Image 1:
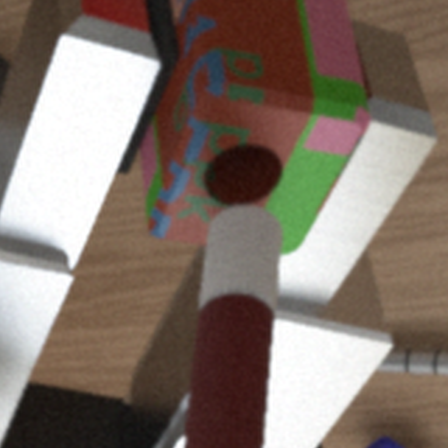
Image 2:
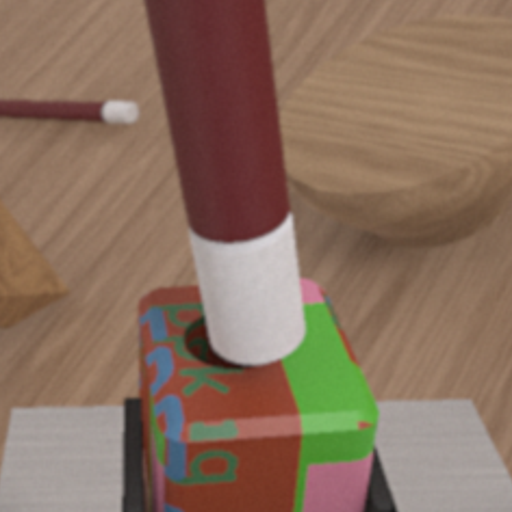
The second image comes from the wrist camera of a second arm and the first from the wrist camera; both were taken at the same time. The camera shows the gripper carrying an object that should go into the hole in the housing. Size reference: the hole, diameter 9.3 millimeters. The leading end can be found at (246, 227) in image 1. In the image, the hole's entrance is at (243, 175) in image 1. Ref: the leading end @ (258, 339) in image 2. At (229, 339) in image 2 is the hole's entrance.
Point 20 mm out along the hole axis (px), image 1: (262, 310)
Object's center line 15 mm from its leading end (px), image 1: (236, 324)
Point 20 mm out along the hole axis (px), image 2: (239, 160)
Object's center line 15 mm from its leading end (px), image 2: (237, 207)
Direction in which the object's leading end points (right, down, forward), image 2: [0.18, 0.81, 0.56]
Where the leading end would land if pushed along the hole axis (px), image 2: (256, 367)
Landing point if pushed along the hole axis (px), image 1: (243, 206)

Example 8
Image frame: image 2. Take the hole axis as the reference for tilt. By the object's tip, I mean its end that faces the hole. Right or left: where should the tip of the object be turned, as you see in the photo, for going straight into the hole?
left

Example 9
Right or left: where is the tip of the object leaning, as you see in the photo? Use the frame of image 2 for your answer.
right

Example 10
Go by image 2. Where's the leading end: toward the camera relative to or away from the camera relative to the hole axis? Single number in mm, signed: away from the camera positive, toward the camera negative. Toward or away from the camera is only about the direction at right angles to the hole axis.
-4.0

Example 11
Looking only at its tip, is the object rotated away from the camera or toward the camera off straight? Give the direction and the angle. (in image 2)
Away from the camera, 4°

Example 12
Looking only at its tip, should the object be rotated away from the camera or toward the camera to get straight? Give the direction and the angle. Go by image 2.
Toward the camera, 4°
